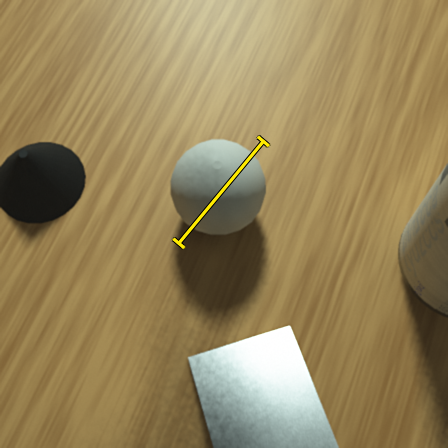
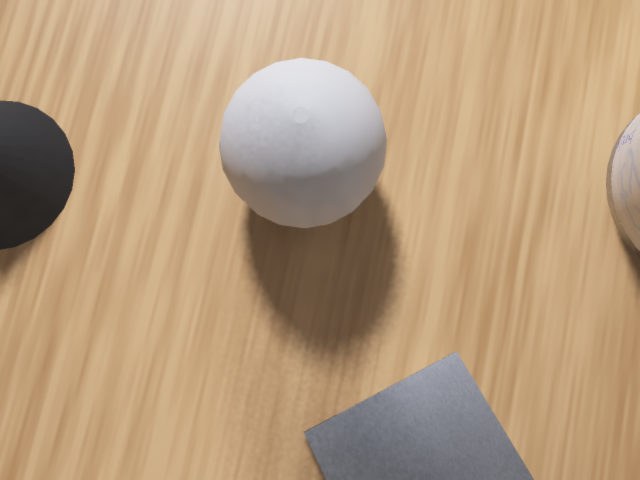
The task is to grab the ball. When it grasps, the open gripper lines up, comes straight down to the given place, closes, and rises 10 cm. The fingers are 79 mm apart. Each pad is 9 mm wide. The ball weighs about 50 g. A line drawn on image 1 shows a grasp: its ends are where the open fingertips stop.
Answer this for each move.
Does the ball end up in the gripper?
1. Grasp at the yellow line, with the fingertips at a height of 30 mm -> Yes.
